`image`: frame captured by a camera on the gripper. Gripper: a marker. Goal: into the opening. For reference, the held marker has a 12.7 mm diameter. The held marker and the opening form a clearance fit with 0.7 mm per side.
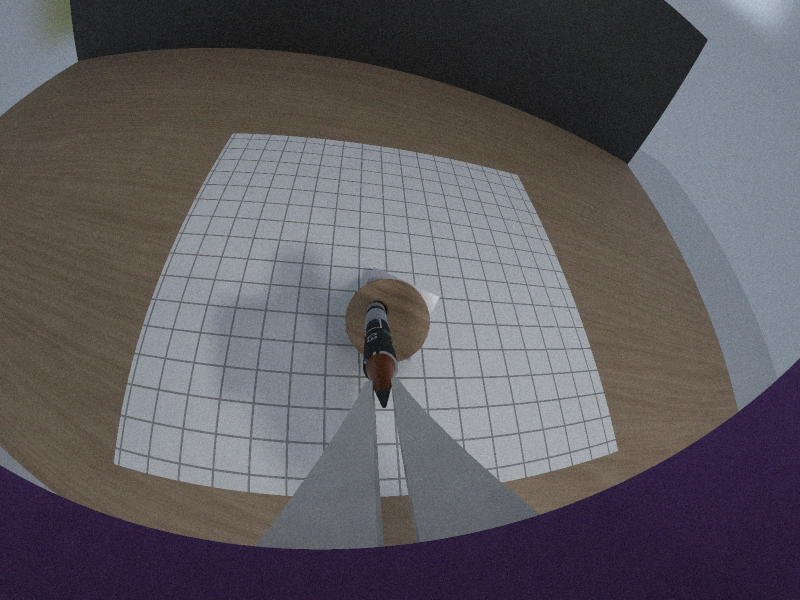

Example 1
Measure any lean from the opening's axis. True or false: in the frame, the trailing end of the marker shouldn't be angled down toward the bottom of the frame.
True
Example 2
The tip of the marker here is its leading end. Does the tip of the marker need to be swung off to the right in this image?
Yes.
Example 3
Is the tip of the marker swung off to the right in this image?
No.
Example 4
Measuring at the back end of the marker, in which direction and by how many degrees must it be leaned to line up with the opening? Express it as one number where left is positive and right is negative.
+7°
